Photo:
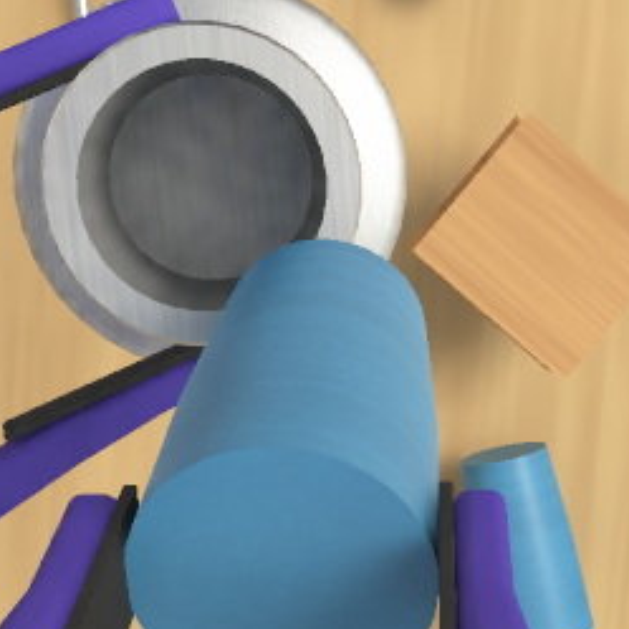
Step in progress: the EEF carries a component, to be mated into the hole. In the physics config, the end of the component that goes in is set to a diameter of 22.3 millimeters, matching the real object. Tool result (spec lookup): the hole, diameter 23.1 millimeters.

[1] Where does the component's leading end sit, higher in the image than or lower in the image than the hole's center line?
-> lower

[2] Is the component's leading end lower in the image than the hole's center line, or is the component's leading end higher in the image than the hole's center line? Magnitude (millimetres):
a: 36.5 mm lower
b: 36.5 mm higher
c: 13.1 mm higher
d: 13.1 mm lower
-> d

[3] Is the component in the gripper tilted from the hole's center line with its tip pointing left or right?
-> right

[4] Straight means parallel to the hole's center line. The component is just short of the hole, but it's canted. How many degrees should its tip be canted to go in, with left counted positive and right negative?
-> +7°

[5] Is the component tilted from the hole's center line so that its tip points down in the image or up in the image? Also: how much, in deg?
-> up, 22 deg

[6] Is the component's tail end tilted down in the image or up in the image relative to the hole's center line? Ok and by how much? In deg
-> down, 22 deg

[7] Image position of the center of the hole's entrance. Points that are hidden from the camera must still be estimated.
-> (202, 186)

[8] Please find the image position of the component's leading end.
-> (326, 330)

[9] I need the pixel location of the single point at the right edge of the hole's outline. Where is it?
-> (326, 186)

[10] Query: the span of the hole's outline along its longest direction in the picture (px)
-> 255 px

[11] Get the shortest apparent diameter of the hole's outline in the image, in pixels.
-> 247 px

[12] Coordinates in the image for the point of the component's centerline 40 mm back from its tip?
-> (282, 578)

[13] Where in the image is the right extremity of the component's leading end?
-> (425, 335)

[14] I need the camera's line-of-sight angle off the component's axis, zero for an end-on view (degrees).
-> 28 deg

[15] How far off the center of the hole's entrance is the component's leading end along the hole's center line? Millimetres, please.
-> Hard to tell from nearly end-on: about 0 to 17 mm. A look from the side would settle it.

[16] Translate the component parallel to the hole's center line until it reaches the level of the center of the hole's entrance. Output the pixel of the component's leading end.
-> (324, 326)

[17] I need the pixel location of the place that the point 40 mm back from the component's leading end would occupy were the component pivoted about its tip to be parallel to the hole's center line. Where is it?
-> (348, 386)

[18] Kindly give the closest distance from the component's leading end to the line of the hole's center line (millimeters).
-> 17.2 mm

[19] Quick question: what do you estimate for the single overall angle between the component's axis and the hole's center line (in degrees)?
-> 23 deg
